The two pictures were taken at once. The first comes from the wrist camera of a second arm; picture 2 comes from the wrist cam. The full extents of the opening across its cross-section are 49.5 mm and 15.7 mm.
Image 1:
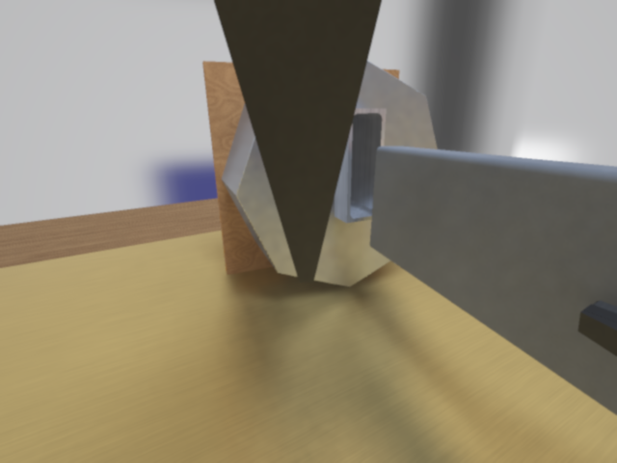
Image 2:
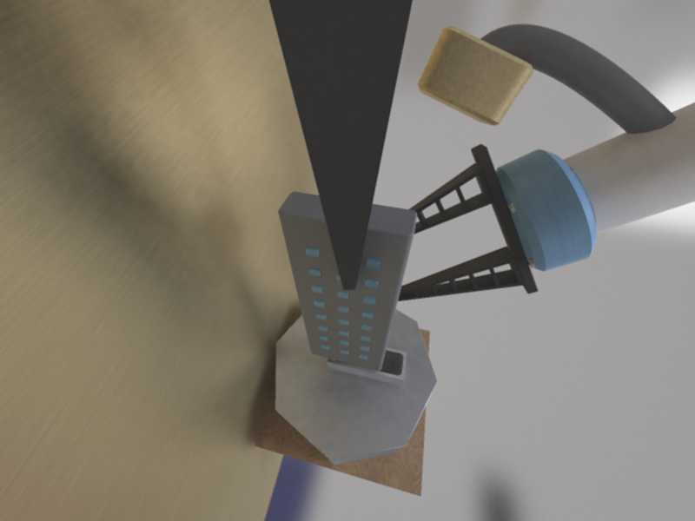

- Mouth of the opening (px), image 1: (365, 167)
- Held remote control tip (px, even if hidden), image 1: (385, 198)
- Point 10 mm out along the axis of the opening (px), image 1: (377, 170)
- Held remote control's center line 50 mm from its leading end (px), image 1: (470, 230)
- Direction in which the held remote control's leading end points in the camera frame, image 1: [-0.31, -0.30, 0.90]
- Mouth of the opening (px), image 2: (367, 356)
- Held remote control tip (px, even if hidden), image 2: (347, 352)
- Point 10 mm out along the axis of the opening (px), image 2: (368, 351)
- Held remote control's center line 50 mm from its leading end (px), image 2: (347, 313)
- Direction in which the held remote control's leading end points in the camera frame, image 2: [0.00, 0.67, 0.74]
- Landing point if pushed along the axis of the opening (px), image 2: (347, 358)
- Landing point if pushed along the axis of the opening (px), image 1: (372, 194)
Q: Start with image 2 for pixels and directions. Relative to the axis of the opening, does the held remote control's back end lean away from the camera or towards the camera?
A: Away
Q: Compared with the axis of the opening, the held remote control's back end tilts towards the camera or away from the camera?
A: Away
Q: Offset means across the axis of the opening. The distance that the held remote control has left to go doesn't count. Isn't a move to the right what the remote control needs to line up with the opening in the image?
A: Yes
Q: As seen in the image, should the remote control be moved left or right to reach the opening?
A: Right
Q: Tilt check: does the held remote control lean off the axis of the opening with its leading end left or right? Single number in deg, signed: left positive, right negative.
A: +0.4
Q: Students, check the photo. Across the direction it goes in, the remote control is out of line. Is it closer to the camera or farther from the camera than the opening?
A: Closer
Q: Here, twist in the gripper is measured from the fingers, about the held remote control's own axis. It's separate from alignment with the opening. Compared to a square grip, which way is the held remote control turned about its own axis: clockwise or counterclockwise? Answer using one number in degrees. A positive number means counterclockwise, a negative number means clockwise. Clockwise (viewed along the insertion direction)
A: -16.1
